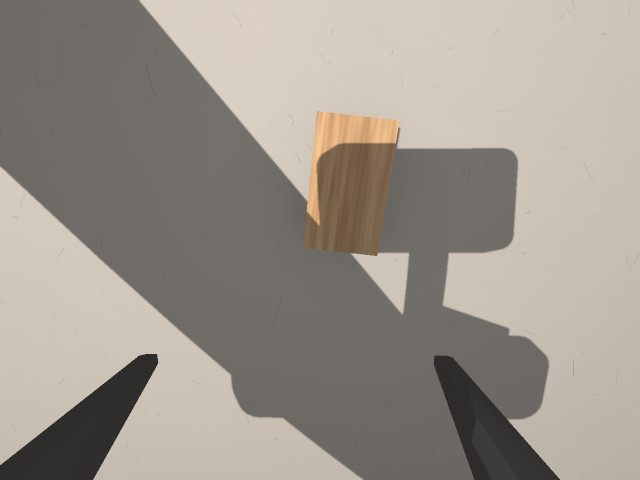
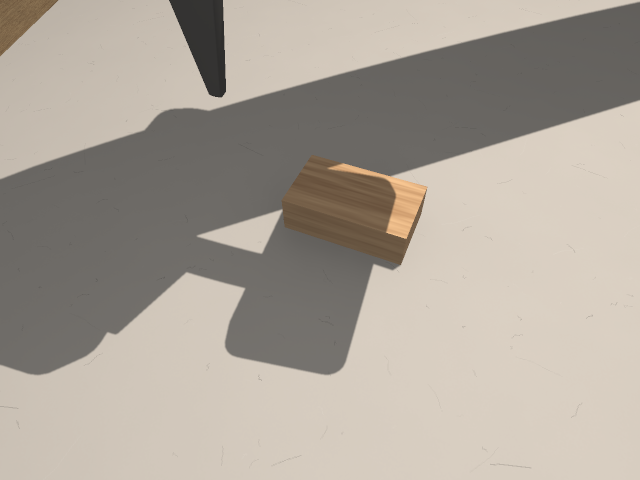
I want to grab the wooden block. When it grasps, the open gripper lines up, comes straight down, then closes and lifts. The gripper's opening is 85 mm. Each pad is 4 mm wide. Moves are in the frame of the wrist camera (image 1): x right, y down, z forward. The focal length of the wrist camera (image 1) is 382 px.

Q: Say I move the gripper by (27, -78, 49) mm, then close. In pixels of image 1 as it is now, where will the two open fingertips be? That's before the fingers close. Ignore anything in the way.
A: (266, 146) and (462, 145)

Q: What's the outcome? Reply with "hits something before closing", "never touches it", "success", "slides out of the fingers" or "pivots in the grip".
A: success

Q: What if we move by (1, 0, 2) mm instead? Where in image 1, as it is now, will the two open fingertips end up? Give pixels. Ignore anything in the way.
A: (165, 356) and (436, 357)

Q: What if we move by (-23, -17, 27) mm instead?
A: (126, 292) and (350, 292)
